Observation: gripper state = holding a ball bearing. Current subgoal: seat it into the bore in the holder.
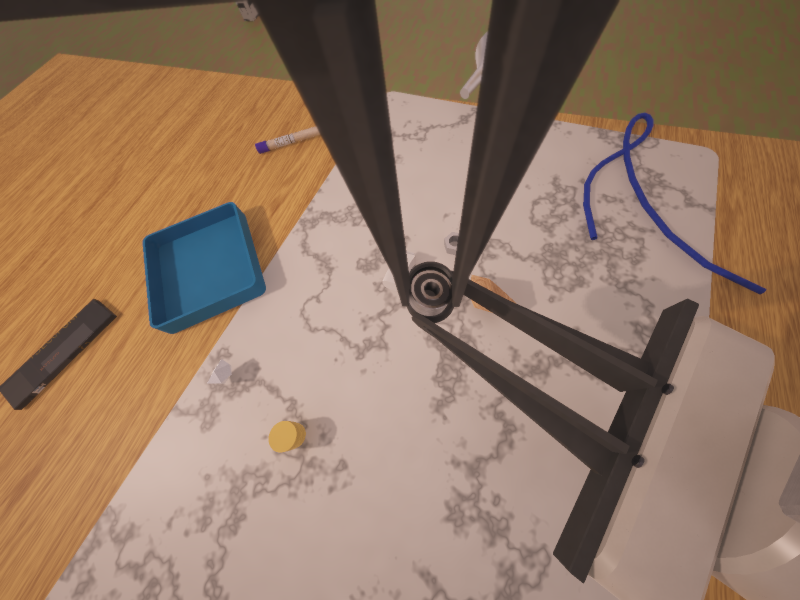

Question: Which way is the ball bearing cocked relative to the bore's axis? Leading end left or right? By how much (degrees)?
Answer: Left, 10°
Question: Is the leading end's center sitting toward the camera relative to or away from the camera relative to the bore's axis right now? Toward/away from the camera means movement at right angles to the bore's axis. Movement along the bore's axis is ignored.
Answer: Toward
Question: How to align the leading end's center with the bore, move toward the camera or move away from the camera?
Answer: Away
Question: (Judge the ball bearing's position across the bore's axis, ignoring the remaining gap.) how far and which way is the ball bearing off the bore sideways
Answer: 1.0 mm left
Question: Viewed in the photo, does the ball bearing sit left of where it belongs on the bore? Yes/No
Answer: Yes
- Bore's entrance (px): (430, 283)
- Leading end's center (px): (428, 297)
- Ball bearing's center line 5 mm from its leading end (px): (430, 292)
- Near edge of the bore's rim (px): (430, 301)
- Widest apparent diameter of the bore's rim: 41 px
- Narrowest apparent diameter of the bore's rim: 36 px
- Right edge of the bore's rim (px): (450, 283)
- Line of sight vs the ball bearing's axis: 26°
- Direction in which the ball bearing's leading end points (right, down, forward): [-0.11, 0.38, 0.92]
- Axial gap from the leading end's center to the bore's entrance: 3.1 mm
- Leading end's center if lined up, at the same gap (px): (430, 280)
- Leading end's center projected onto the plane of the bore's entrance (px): (428, 299)
